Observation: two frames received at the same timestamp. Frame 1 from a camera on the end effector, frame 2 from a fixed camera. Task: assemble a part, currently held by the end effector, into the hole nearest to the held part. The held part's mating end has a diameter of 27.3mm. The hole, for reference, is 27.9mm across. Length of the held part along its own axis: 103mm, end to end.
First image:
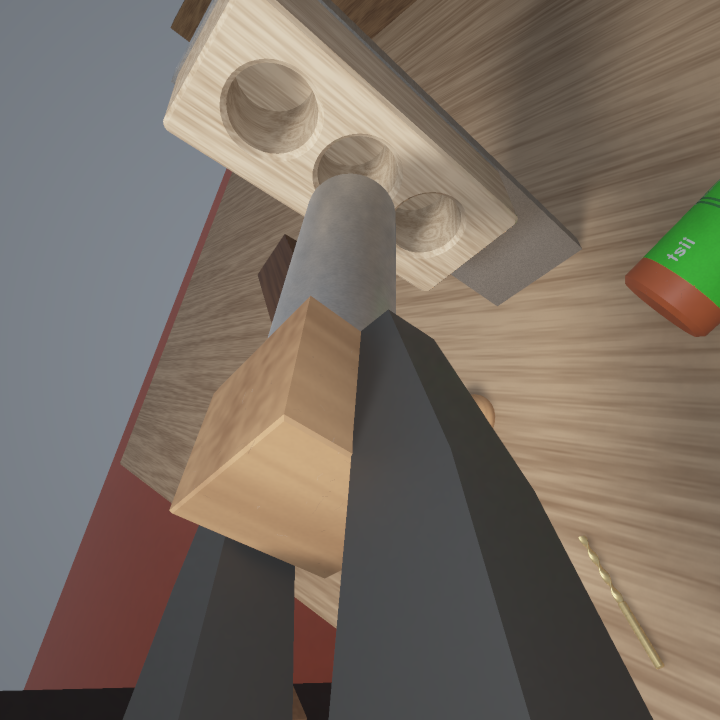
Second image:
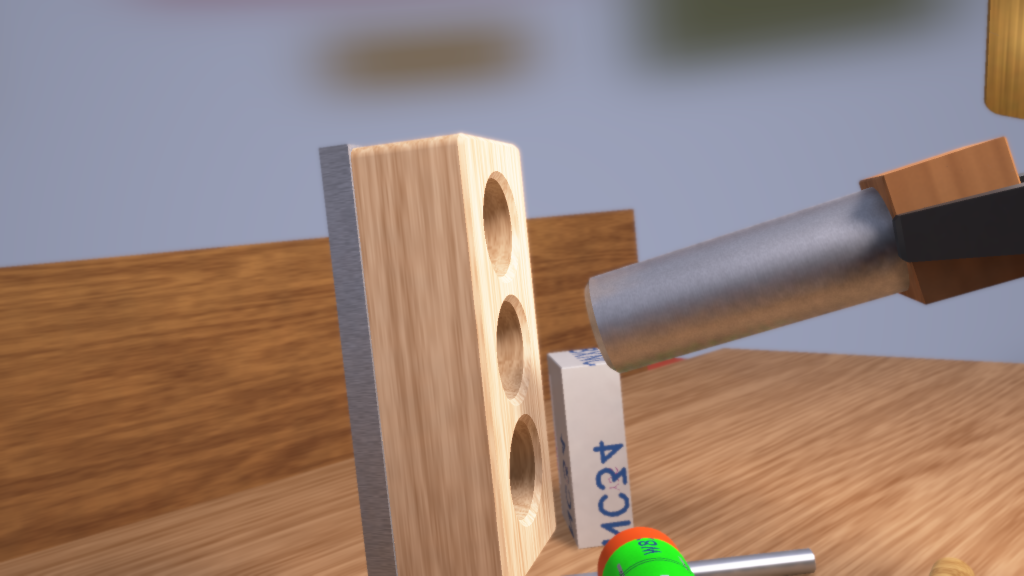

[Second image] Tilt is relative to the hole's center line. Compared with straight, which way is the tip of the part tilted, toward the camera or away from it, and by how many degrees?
Toward the camera, 2°
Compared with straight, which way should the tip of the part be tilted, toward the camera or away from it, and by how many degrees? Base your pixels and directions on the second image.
Away from the camera, 2°
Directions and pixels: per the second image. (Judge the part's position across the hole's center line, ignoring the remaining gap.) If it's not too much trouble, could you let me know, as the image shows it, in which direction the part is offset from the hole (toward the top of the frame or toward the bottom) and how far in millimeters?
Toward the top of the frame, 5 mm
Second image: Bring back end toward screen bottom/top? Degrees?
Toward screen bottom, 14°
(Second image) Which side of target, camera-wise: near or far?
Near.
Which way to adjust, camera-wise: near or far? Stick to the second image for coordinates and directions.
Far.
